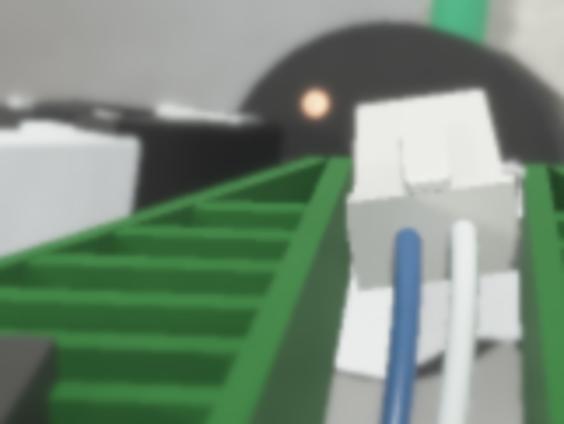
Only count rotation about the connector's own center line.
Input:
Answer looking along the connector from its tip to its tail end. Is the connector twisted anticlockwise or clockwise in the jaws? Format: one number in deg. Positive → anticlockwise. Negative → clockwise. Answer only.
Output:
-9
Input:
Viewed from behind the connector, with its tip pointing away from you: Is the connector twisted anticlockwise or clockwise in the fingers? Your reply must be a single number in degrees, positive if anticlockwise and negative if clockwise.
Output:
9
